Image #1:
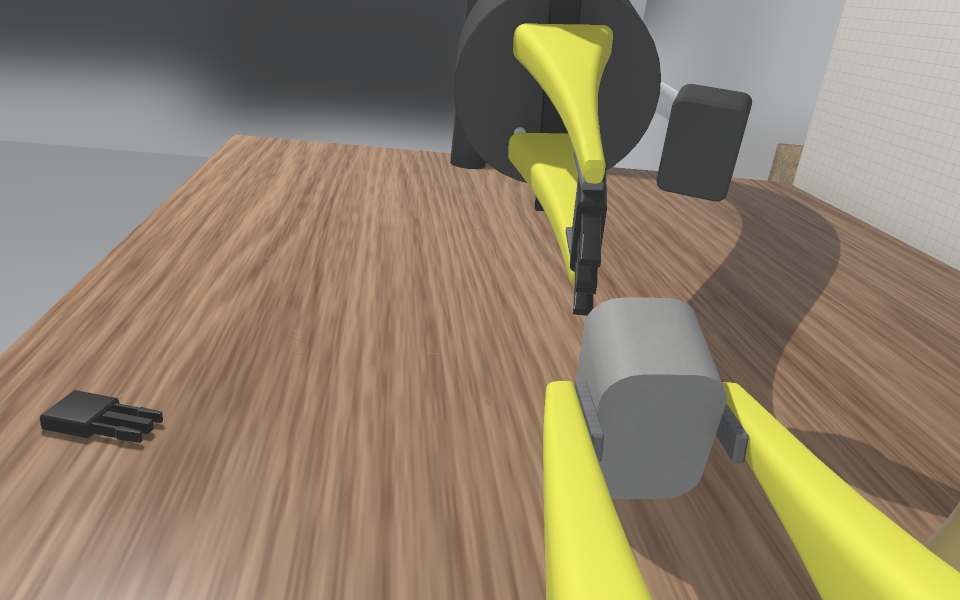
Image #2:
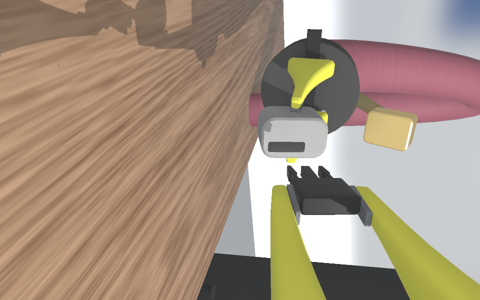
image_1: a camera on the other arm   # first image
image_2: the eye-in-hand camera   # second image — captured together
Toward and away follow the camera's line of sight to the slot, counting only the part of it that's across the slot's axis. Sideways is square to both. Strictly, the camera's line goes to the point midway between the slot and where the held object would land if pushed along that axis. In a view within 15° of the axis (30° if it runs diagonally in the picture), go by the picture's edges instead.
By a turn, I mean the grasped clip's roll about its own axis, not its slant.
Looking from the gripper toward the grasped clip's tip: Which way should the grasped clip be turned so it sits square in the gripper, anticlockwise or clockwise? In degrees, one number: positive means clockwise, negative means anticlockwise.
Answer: 0
